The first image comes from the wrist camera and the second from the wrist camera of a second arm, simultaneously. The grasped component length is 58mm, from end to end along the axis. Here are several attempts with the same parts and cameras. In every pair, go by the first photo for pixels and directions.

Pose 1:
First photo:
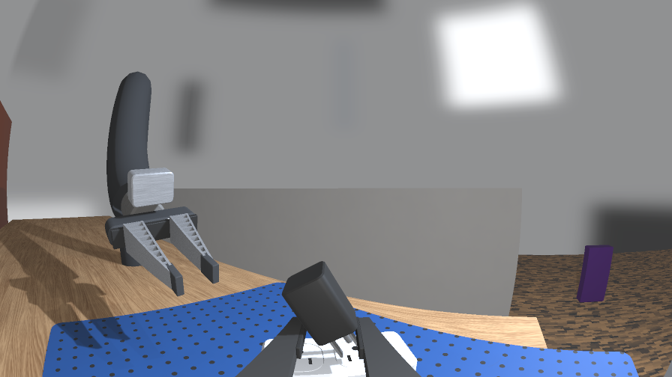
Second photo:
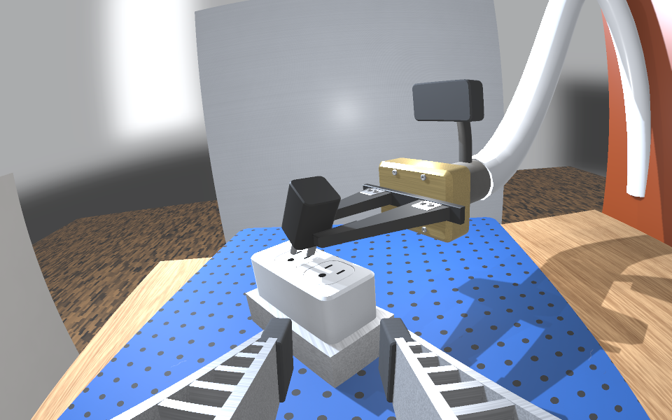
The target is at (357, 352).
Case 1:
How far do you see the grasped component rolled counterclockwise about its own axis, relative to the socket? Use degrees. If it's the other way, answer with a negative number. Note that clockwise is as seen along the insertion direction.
-8.2

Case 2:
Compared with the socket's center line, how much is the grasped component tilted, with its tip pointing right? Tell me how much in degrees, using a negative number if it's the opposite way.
28.5

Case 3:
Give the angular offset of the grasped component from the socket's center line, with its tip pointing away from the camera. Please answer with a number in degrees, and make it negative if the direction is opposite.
6.6

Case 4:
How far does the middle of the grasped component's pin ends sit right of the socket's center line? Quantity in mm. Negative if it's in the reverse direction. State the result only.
-4.5
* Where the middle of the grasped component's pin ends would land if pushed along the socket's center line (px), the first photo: (350, 354)
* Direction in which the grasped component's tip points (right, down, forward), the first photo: [0.48, 0.87, 0.06]

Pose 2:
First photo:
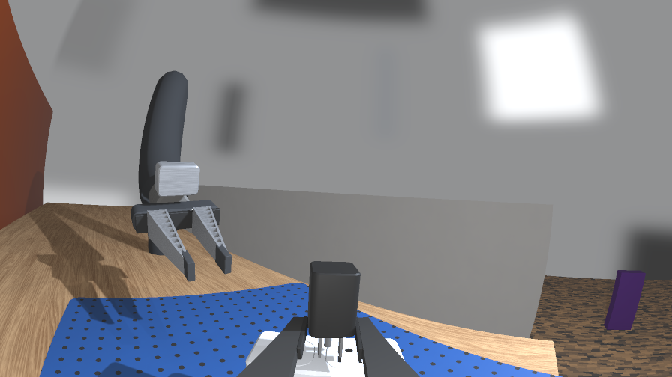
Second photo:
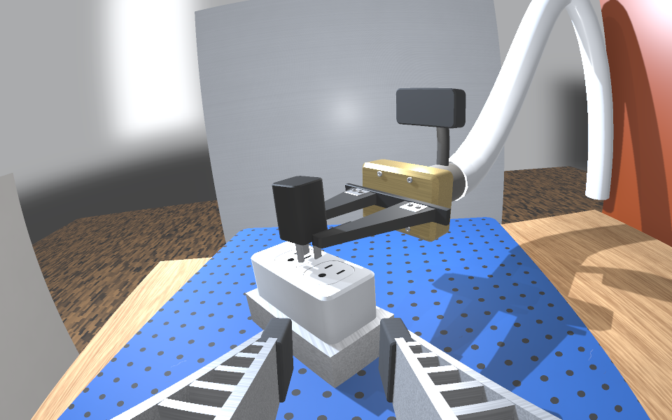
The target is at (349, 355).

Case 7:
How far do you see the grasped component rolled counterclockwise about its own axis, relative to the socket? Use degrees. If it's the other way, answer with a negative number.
7.8

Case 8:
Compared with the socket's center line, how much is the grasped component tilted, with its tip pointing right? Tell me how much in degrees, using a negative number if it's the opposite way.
0.0

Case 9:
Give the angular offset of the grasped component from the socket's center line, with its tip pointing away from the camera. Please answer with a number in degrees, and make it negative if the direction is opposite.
0.0

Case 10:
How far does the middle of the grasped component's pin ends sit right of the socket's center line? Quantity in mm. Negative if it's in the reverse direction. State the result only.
-13.4
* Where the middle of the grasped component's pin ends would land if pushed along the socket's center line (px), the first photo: (328, 354)
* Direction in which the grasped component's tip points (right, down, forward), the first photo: [-0.06, 1.00, -0.02]
